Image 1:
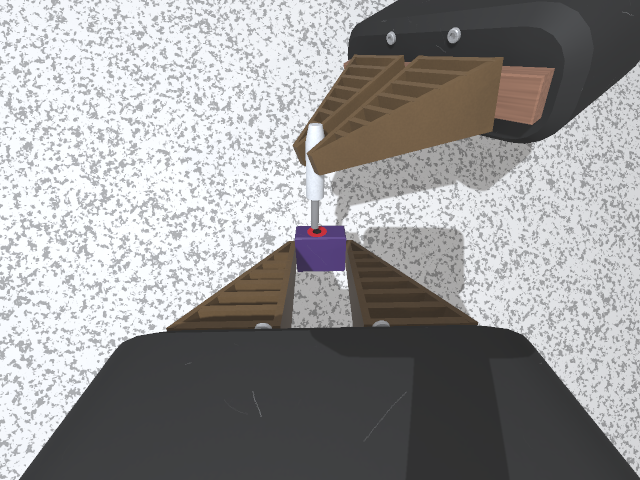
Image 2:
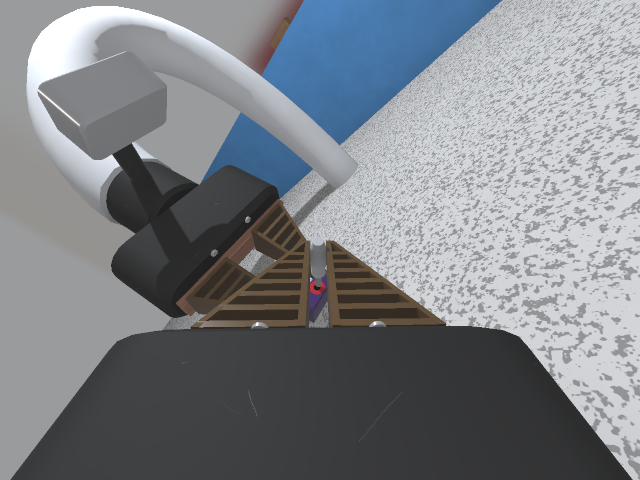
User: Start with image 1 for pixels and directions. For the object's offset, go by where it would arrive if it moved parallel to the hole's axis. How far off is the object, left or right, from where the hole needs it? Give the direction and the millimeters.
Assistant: 1.1 mm left
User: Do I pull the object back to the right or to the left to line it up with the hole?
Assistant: right
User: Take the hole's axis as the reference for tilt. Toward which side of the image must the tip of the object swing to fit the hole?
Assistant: Right
